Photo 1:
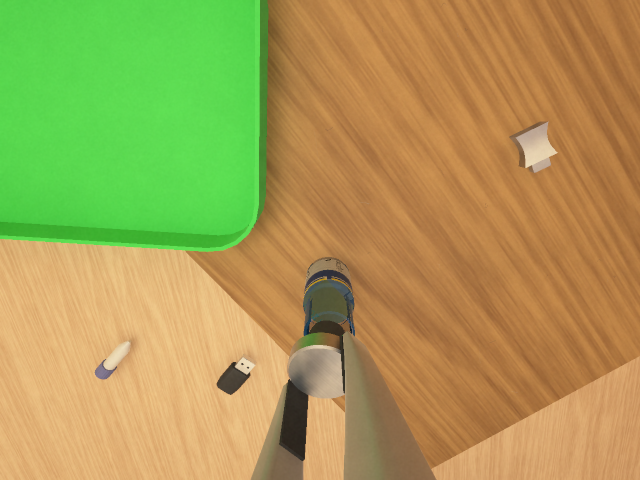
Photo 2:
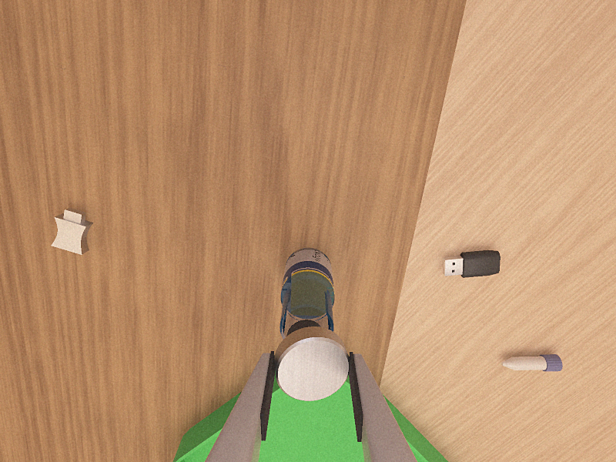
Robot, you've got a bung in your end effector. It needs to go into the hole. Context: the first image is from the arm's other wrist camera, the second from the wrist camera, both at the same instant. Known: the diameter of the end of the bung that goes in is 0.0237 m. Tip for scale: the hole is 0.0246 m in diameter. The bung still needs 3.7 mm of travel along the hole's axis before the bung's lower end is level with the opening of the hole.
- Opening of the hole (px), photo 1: (329, 333)
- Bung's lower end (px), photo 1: (327, 334)
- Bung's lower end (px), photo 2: (304, 335)
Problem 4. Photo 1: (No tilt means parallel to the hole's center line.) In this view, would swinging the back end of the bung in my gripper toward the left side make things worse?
Yes
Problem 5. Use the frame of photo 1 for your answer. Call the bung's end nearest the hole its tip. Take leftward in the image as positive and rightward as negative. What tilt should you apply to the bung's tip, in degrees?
6°
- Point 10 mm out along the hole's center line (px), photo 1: (329, 345)
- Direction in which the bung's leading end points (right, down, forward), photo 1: [0.12, -0.44, 0.89]
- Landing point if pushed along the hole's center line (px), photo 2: (305, 331)
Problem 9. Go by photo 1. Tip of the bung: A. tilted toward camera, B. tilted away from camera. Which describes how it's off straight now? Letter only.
A
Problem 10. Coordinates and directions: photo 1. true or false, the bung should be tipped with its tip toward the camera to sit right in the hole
false
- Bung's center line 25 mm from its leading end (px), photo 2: (313, 368)
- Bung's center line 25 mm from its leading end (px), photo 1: (322, 370)
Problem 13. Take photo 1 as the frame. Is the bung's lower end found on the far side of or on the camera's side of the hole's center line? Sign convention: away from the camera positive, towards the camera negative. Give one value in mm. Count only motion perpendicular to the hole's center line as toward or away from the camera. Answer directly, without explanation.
-2.0
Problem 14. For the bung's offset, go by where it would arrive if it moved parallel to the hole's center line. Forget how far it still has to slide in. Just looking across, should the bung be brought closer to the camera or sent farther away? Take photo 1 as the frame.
farther away
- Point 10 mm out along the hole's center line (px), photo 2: (306, 339)
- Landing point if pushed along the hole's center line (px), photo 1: (327, 330)
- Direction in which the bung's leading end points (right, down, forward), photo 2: [-0.15, -0.31, 0.94]
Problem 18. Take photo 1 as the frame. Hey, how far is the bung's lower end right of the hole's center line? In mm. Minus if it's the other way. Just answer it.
-0.8
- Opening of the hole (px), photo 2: (306, 328)
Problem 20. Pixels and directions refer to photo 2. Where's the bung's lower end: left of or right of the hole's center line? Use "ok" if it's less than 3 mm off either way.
ok
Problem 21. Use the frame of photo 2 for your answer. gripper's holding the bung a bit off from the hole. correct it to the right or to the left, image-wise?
to the right
